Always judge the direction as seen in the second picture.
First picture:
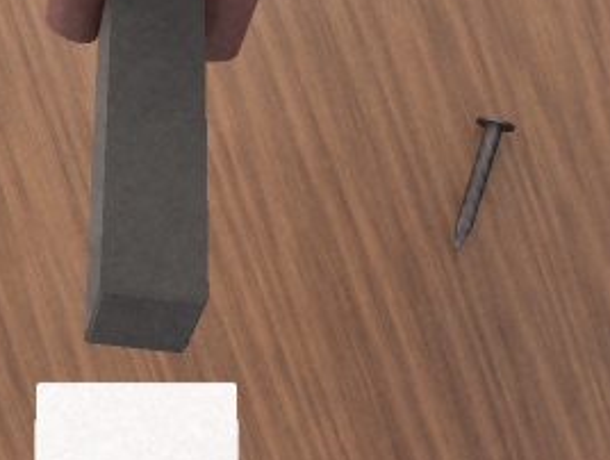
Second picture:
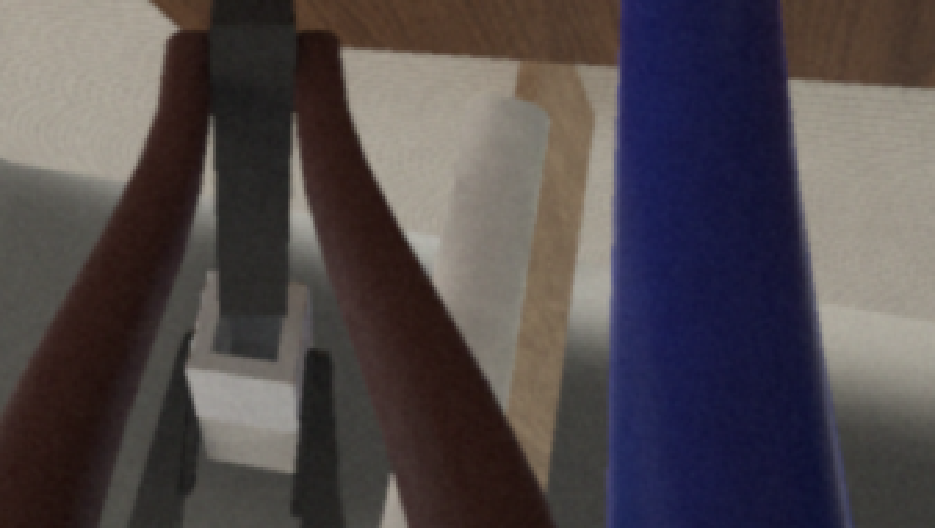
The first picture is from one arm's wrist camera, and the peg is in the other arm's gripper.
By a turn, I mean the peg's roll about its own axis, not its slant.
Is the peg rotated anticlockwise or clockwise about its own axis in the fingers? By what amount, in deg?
0°
